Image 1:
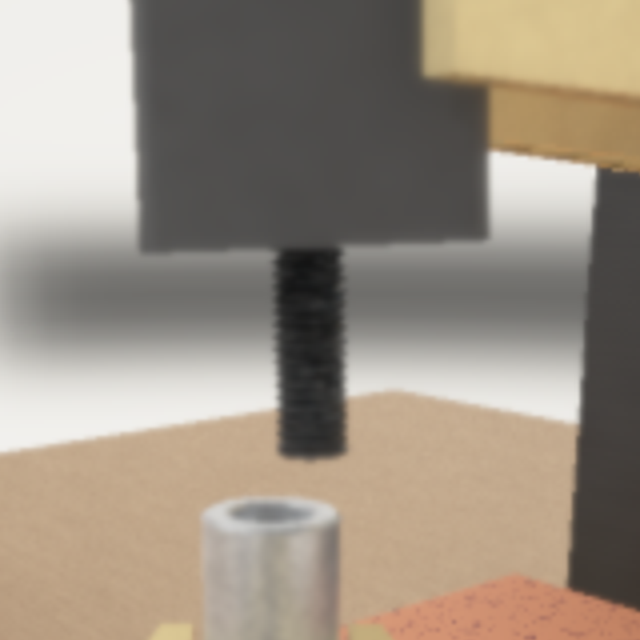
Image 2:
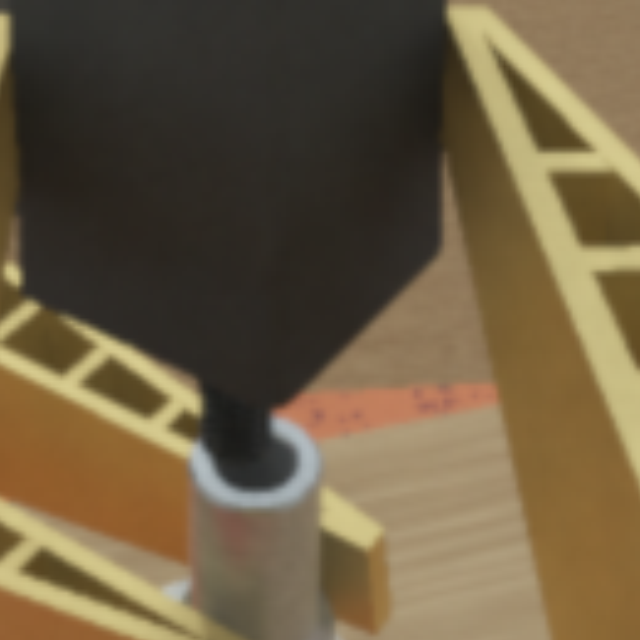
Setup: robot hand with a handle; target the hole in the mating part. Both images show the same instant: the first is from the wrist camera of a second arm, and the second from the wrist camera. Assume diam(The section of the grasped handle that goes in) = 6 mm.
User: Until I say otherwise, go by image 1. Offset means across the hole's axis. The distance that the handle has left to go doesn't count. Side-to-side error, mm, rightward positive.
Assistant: 3 mm

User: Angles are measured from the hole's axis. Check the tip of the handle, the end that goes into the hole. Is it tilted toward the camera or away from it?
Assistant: Away from it

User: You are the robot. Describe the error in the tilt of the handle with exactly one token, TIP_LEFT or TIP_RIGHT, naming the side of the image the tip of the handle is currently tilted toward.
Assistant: TIP_RIGHT

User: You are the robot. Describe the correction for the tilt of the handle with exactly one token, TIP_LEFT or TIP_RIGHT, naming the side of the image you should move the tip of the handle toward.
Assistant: TIP_LEFT
